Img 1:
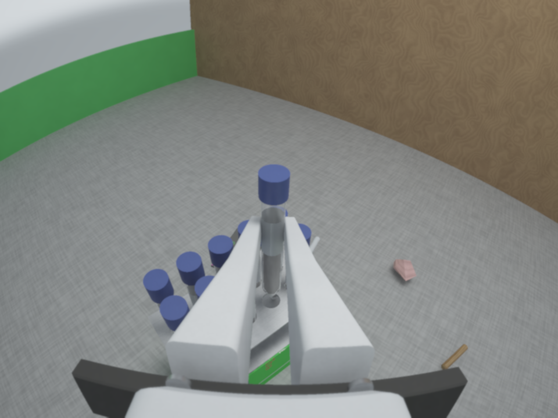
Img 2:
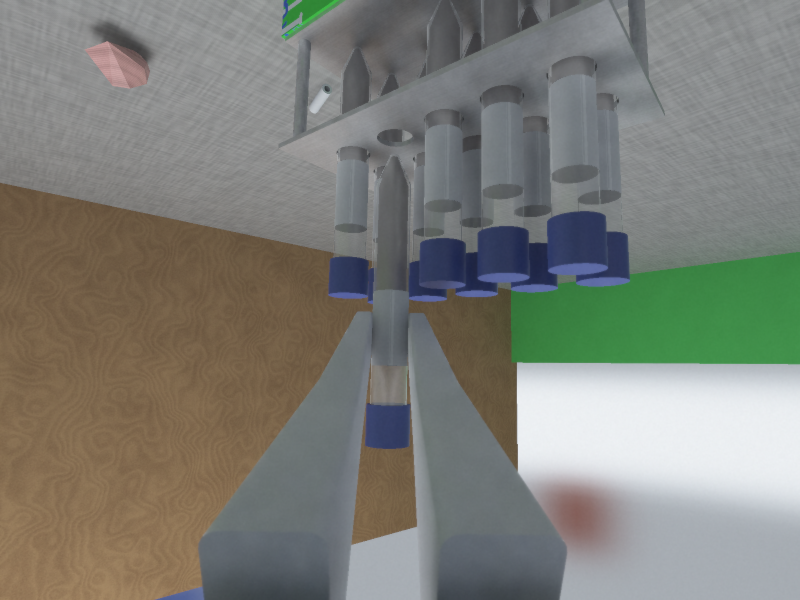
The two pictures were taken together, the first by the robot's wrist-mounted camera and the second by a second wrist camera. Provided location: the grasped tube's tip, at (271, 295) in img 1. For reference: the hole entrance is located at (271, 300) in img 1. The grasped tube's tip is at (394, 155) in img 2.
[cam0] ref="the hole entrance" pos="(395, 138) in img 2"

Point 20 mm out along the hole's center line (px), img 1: (271, 284)
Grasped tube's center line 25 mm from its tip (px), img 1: (271, 274)
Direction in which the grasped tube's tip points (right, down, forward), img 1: [-0.04, 0.75, 0.66]
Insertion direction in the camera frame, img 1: [-0.04, 0.75, 0.66]
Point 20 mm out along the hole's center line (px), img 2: (393, 190)
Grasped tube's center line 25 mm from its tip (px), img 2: (392, 222)
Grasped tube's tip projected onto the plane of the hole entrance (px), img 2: (395, 138)
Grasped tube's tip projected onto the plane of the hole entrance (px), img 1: (271, 300)
